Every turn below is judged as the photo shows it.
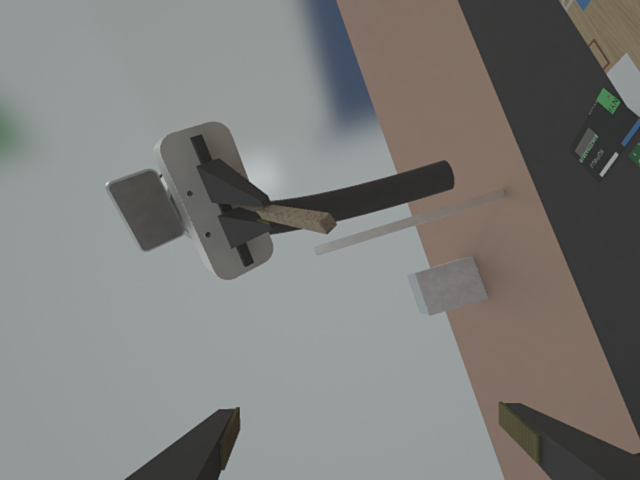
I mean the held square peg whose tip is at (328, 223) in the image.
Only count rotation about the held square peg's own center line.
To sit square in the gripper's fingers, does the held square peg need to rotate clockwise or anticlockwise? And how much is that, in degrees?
18° clockwise

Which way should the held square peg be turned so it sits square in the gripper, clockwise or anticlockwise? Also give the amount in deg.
18° clockwise
